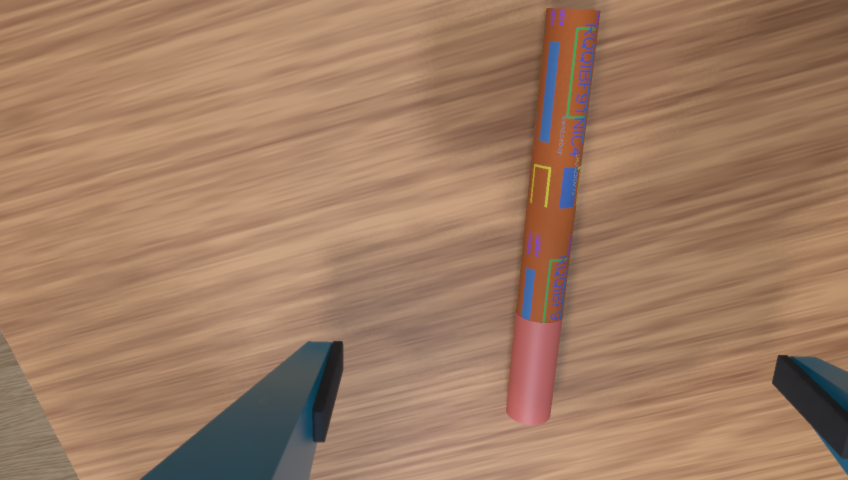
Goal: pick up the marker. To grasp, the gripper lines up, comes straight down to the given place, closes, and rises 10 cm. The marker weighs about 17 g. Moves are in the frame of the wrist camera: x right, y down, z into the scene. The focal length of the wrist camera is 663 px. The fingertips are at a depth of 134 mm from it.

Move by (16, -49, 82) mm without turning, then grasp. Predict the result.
It's held firmly, and lifts cleanly.

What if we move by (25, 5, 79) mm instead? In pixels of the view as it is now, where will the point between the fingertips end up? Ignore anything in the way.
(587, 333)

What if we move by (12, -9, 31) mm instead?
(582, 301)
